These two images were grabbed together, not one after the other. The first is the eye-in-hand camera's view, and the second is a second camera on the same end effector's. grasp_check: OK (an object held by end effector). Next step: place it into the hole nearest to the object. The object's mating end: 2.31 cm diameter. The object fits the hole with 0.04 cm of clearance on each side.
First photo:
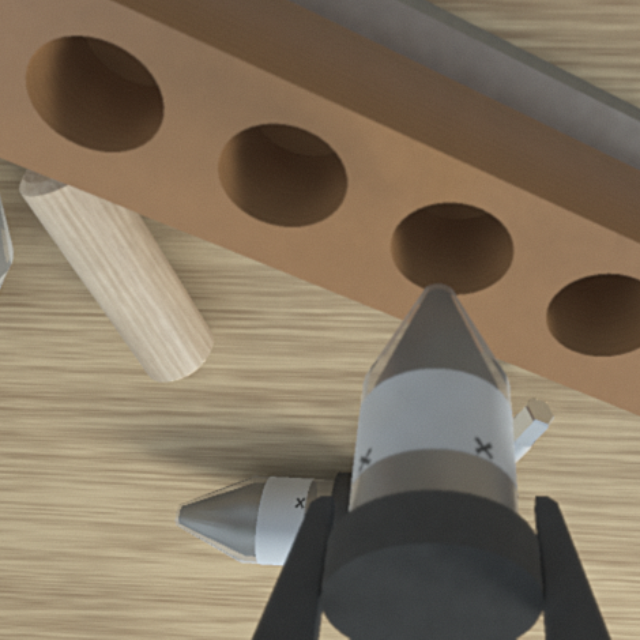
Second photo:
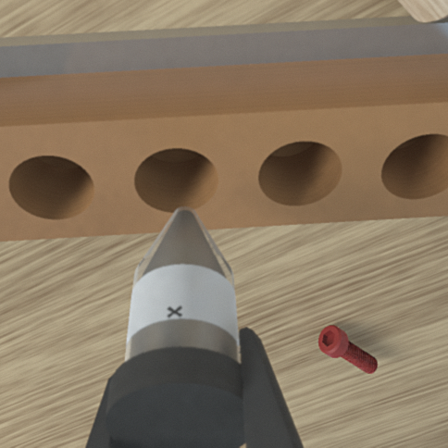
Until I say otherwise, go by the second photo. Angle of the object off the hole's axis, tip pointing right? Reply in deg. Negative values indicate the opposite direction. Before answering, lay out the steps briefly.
Tip at (185, 214)
50 mm back along its center line: (181, 408)
If it were straight, that would be at (192, 405)
The difference has a component of 10.6 px left
At about 5.35 px/mm, that's 10.6 / 5.35 = 2.0 mm
Its back end leans asin(2.0 / 50) = 2° that way, so its tip points right
Answer: 2
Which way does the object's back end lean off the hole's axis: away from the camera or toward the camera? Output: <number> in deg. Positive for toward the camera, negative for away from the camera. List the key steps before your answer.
If it were straight, the object would be seen about 44° from end-on
It's seen about 45° from end-on
Its back end leans 45 - 44 = 1° away from the camera, so its tip points toward the camera
Answer: -1
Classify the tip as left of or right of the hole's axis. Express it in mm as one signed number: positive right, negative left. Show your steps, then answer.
Tip at (185, 214), hole at (176, 181)
Gap along the axis ≈ 13.1 mm
Pushed straight in, it lands at (184, 181)
Its miss has a component of 7.6 px right
Scale that way ≈ 3.55 px/mm
Offset = 7.6 / 3.55 = 2.1 mm
Answer: 2.1
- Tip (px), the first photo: (438, 295)
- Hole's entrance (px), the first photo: (452, 250)
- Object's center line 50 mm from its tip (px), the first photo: (432, 581)
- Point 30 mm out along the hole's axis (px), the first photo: (443, 377)
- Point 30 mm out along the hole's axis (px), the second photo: (178, 265)
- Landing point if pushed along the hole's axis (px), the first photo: (442, 246)
